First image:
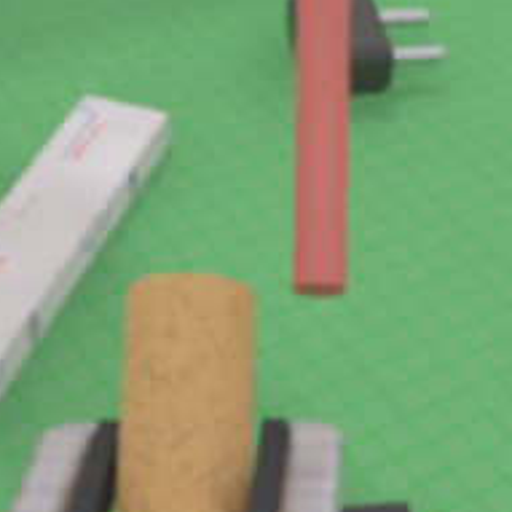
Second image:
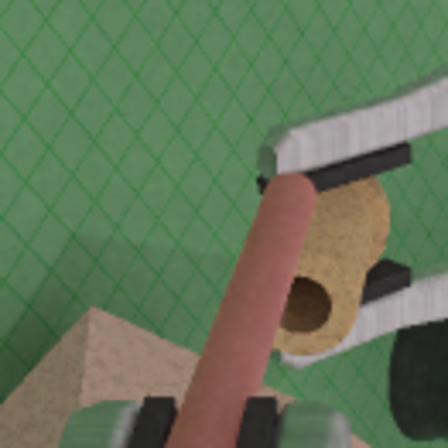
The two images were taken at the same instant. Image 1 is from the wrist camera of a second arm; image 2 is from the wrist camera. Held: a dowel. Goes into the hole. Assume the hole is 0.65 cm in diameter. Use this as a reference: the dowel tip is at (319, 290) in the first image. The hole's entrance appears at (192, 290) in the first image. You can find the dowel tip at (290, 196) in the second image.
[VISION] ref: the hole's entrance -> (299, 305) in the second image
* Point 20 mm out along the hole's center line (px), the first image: (199, 94)
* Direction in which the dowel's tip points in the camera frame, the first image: [0.01, 0.96, -0.27]
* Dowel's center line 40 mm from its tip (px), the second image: (227, 377)
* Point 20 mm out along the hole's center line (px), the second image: (274, 395)
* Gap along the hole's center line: 0 mm
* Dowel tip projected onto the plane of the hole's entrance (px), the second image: (290, 195)
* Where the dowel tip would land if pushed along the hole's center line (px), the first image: (319, 291)
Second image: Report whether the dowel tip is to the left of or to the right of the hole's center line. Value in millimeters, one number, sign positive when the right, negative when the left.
-4
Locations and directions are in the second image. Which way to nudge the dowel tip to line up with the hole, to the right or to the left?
Right
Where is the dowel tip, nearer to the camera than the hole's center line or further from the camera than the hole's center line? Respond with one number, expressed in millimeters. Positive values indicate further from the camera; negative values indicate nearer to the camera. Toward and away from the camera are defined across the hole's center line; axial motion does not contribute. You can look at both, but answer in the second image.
-11
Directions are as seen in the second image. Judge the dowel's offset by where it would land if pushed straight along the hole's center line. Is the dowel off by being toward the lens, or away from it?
Toward the lens, 11 mm.
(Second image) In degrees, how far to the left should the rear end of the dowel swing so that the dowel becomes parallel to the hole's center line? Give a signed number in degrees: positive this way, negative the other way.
0
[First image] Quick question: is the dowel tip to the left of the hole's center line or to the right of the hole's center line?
Right
